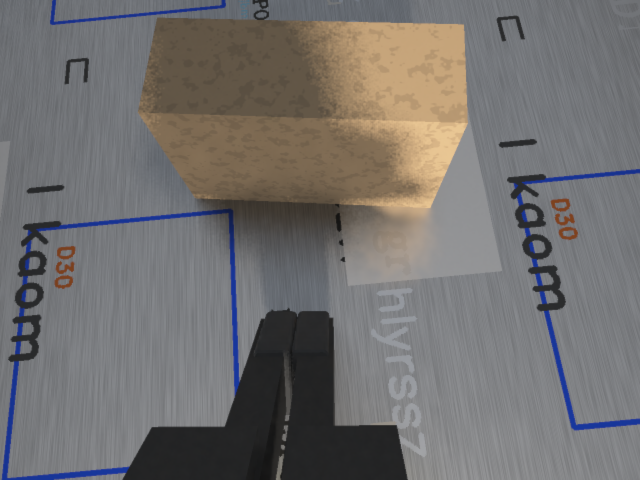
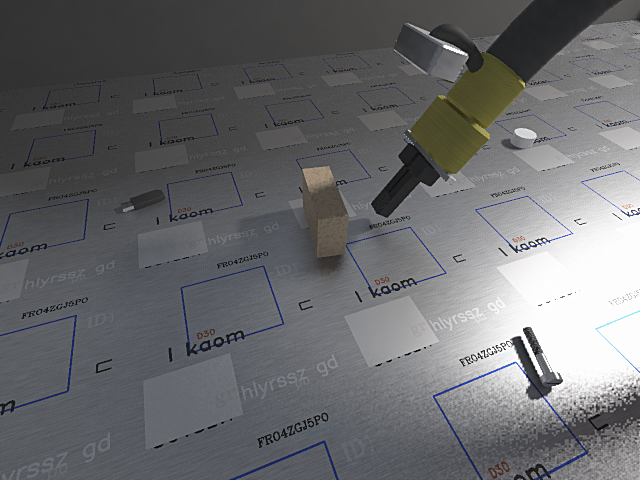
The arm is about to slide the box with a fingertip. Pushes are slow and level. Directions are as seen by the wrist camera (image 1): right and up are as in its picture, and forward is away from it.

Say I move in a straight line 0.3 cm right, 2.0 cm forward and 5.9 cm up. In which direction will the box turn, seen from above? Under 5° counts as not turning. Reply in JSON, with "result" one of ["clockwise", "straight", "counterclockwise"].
{"result": "straight"}
